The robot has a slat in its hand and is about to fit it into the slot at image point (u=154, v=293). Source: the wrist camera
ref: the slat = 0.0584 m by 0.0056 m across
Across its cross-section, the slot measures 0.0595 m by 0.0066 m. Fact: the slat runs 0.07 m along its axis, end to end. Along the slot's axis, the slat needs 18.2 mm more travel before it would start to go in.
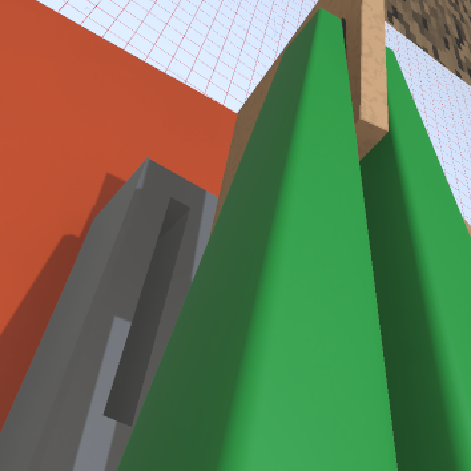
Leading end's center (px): (228,196)
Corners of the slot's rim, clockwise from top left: (170,196), (190,207), (131,427), (102,415)
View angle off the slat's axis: 39 degrees
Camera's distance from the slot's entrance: 16.9 cm
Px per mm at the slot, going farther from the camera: 3.5
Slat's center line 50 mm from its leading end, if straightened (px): (350,75)
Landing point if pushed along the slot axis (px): (191,233)

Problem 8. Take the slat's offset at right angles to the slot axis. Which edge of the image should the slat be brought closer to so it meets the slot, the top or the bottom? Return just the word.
bottom

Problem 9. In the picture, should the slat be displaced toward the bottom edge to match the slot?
Yes

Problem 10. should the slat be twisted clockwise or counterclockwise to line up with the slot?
clockwise

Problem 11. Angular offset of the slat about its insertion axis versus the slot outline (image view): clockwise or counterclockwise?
counterclockwise

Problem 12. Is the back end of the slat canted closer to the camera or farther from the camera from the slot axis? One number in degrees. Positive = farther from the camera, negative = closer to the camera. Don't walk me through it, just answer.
-11

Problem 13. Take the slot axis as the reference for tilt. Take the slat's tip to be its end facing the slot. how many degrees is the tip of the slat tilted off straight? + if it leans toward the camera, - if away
-11°

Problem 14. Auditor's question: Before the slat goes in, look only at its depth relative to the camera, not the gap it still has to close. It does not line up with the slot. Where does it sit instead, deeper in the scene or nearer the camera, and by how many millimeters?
Deeper in the scene, 22.1 mm
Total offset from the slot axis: 22.5 mm
